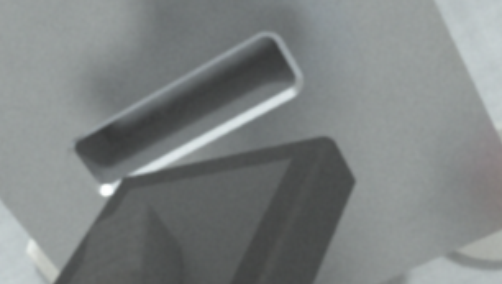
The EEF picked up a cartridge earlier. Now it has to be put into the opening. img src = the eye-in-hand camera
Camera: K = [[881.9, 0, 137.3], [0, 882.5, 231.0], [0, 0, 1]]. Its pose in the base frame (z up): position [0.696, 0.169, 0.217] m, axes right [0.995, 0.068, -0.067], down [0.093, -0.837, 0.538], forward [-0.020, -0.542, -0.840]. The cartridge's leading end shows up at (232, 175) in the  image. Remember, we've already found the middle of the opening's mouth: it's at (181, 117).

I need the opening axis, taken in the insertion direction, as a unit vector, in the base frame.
[0.00, 0.00, -1.00]

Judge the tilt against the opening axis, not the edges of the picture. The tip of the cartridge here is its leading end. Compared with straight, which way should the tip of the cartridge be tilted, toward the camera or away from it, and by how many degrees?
Away from the camera, 15°

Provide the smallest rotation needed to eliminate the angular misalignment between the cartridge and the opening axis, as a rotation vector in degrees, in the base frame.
[-17, 20, 0]

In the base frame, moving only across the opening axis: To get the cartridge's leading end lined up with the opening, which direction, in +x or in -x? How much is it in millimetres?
-x, 7.6 mm

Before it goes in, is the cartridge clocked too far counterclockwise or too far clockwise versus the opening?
clockwise

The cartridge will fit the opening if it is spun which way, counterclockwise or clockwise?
counterclockwise

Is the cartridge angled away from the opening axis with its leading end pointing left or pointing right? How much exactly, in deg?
right, 22°

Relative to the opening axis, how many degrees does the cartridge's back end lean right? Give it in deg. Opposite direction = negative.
-22
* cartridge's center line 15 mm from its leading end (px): (191, 250)
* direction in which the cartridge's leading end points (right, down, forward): [0.42, -0.69, 0.59]
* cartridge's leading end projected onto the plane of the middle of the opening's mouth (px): (230, 119)
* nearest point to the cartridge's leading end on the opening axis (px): (178, 173)
